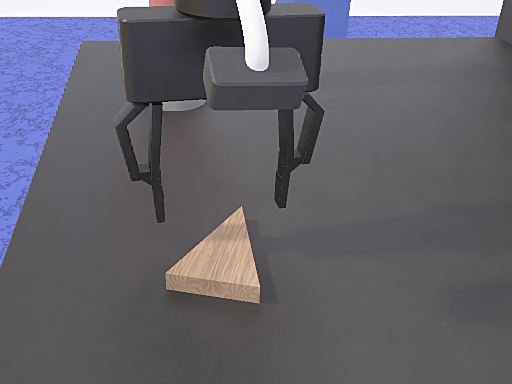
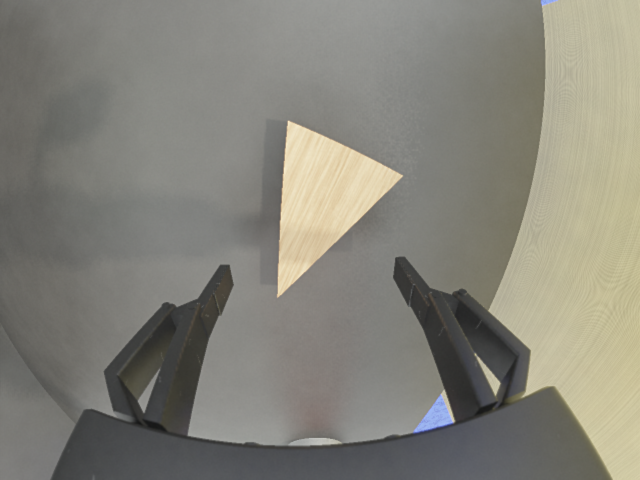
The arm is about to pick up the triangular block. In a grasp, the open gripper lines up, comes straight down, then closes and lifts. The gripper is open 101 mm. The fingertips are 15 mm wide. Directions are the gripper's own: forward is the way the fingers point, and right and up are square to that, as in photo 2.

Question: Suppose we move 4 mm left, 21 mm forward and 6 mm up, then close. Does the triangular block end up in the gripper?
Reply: Yes
